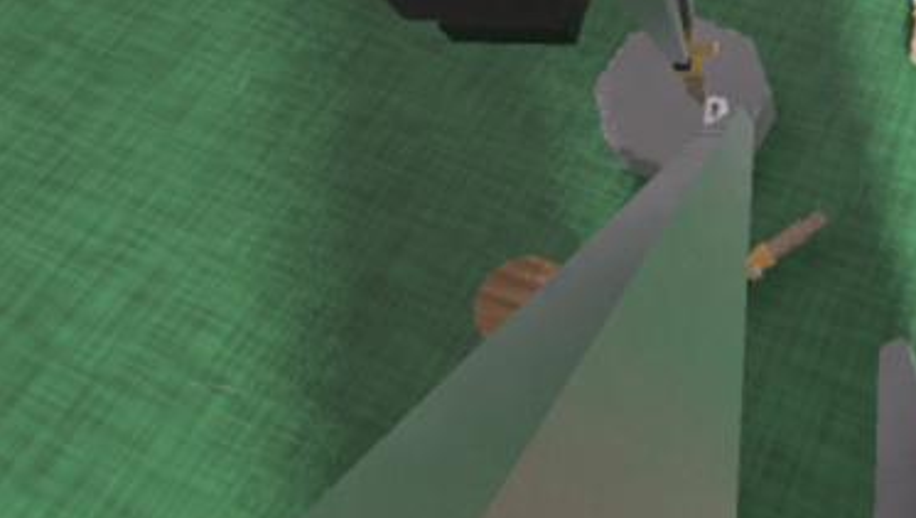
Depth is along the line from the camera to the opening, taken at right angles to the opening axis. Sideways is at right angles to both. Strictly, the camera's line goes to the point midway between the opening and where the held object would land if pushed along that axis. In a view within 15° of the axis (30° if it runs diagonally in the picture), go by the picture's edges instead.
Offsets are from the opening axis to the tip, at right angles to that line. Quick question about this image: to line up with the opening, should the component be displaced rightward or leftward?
It should be displaced rightward.

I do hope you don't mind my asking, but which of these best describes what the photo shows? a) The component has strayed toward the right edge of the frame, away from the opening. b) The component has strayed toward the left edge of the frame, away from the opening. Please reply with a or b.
b

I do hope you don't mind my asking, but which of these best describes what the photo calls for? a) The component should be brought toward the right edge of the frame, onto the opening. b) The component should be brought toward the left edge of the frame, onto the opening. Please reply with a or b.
a
